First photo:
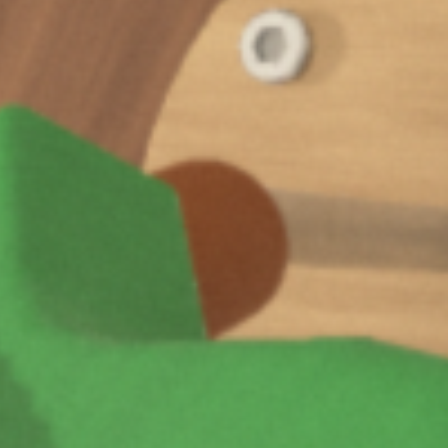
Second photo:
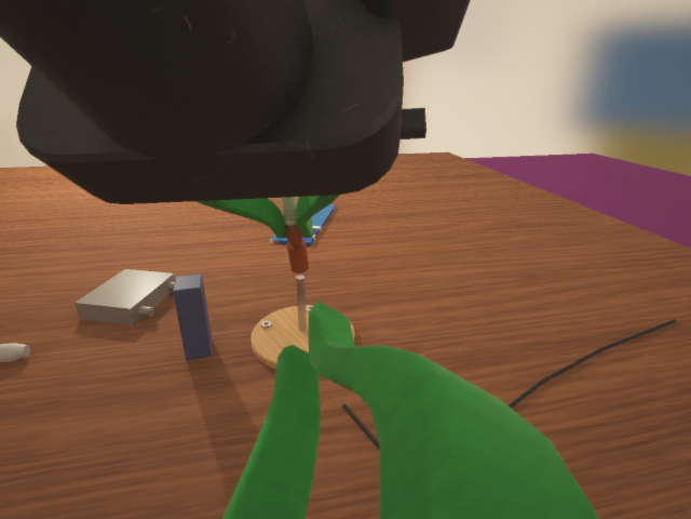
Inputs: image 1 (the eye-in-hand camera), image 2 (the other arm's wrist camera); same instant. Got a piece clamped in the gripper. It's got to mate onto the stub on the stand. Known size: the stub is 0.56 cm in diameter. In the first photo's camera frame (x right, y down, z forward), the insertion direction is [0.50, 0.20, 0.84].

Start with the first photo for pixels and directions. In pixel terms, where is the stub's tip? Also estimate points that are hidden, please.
[228, 223]
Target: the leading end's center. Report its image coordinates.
[207, 243]
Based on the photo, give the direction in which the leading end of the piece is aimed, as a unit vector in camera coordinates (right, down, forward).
[0.38, 0.02, 0.93]
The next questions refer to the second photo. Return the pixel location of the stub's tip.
[300, 277]
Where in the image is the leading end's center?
[300, 267]
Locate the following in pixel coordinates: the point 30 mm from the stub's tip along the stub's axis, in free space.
[298, 232]
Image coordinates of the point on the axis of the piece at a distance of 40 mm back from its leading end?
[290, 212]
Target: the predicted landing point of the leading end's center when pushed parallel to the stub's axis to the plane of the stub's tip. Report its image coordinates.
[300, 279]
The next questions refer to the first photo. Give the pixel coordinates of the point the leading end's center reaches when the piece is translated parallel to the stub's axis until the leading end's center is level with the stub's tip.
[265, 247]
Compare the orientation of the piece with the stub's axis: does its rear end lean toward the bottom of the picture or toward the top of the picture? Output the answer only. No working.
down
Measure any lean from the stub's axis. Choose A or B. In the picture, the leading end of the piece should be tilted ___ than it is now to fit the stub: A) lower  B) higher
A
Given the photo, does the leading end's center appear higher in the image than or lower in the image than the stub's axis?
lower
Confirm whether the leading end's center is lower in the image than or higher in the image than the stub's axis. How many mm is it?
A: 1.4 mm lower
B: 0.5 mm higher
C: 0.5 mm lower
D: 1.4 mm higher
A
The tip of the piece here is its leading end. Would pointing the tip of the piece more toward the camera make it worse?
No
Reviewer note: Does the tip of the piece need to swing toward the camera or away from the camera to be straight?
The tip needs to swing 9° toward the camera.
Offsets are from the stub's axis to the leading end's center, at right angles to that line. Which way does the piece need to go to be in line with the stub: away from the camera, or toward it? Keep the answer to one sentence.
It needs to go away from the camera.
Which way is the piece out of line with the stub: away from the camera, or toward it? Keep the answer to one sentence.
It is out of line toward the camera.
